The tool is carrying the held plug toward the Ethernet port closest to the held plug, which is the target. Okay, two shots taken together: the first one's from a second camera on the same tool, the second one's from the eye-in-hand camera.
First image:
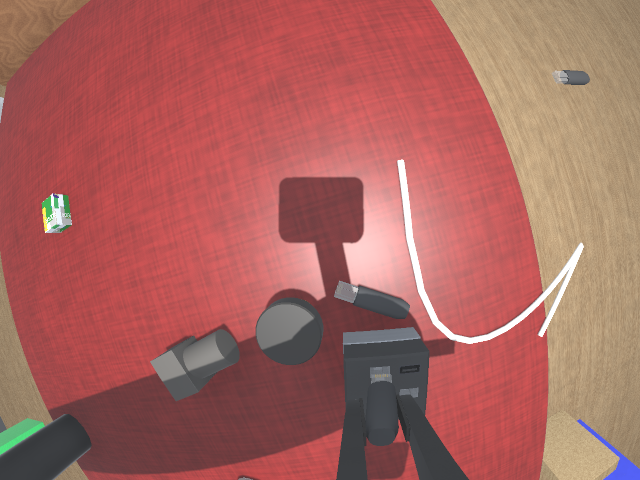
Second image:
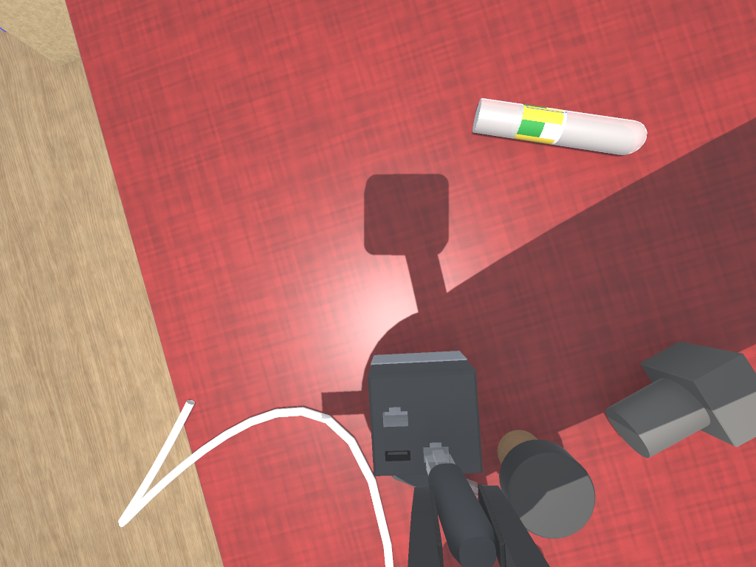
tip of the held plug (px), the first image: (381, 378)
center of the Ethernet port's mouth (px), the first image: (380, 372)
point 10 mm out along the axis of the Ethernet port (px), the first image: (381, 379)
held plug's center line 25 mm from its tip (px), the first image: (381, 400)
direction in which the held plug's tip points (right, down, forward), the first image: [0.18, -0.03, 0.98]
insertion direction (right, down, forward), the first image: [0.08, -0.01, 1.00]
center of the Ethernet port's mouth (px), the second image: (436, 454)
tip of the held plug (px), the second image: (438, 461)
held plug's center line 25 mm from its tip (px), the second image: (451, 493)
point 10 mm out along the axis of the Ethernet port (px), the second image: (438, 465)
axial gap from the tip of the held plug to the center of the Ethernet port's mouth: 8 mm
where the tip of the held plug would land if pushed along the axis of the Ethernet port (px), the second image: (436, 453)
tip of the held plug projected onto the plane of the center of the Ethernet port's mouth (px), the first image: (379, 373)
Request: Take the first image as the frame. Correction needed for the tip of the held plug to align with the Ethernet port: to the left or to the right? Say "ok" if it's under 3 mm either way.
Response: ok
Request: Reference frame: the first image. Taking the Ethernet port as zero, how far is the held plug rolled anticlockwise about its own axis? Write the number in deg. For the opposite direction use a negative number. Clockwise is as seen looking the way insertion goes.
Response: 0
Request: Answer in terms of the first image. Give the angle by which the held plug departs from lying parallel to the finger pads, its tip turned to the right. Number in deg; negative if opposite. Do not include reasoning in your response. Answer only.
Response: 7
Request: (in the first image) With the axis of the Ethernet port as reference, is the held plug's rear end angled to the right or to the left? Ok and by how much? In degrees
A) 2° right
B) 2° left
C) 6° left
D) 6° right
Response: C
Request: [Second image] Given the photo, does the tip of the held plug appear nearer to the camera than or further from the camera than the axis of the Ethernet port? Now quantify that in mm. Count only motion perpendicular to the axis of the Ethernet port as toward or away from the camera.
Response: 1 mm nearer
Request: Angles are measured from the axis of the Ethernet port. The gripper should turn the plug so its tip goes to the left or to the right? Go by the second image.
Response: So the tip goes to the right.
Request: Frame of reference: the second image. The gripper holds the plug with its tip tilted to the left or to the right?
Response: The tip is tilted to the left.
